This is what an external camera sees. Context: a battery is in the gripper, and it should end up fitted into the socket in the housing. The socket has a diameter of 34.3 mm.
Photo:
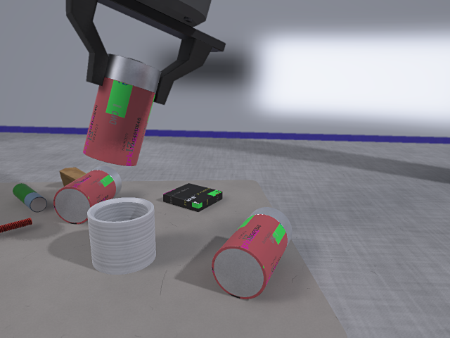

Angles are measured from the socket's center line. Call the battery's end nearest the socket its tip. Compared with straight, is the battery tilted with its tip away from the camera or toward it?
It's tilted with its tip toward the camera.
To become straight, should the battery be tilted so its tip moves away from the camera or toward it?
It should be tilted so its tip moves away from the camera.
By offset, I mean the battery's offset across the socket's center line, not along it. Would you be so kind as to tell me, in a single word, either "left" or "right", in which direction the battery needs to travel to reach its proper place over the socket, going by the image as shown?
right
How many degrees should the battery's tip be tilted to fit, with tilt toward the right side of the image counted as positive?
18°
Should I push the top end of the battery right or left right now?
Left
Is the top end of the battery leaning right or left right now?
Right
